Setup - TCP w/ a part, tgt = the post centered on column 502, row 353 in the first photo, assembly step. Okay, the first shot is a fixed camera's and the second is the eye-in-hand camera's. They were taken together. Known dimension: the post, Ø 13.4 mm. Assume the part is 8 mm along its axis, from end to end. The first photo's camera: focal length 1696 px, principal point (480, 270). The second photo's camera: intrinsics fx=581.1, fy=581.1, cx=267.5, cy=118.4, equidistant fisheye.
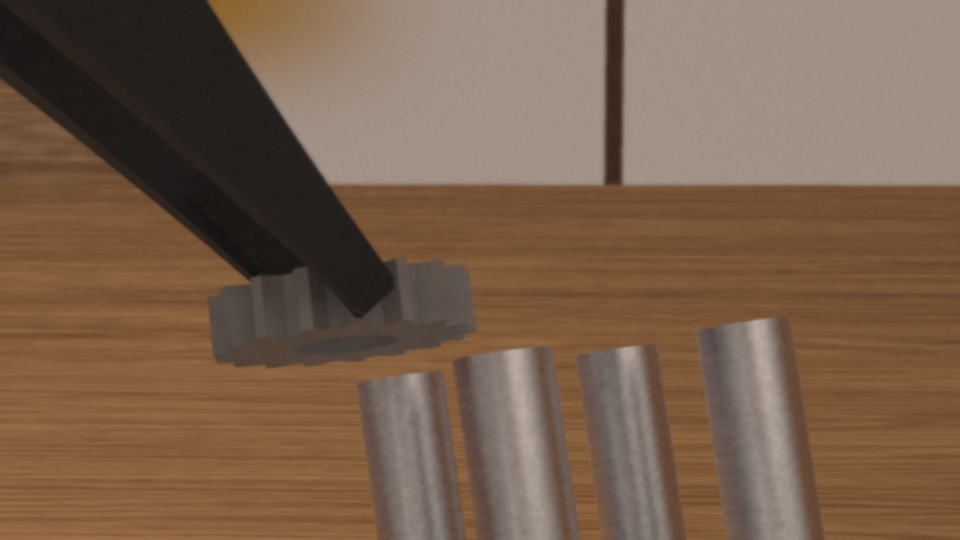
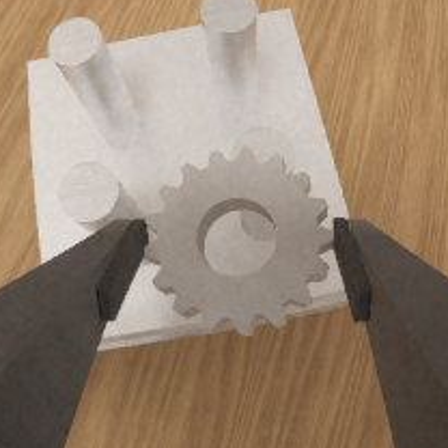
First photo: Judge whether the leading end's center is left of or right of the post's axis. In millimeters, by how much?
left, 20.3 mm
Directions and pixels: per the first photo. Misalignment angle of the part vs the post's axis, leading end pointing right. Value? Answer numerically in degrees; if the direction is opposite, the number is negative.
-1
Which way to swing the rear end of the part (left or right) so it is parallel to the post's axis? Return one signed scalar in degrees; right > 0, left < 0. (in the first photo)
-1
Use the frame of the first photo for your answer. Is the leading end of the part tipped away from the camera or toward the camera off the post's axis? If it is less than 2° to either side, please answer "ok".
toward
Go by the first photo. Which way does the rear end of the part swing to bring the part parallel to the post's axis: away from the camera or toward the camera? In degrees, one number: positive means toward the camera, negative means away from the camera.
5
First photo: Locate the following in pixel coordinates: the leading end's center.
(345, 345)
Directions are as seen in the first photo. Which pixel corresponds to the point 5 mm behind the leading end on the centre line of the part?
(341, 307)
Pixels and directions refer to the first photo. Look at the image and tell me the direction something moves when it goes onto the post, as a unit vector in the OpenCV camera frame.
[0.14, 0.99, -0.09]
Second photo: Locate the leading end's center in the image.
(241, 245)
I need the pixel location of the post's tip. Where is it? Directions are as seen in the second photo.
(262, 155)
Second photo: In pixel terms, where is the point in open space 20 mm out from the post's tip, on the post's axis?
(262, 116)
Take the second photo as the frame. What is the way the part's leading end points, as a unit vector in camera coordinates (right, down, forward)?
[0.08, 0.43, 0.90]
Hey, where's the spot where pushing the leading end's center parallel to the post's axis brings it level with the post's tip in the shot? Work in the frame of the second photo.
(242, 249)
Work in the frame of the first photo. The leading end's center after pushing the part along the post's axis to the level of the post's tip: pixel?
(349, 374)
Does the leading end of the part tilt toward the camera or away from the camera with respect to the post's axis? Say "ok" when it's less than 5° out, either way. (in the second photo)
ok
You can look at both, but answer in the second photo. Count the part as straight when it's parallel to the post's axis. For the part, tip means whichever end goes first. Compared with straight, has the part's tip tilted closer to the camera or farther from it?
Closer to the camera.
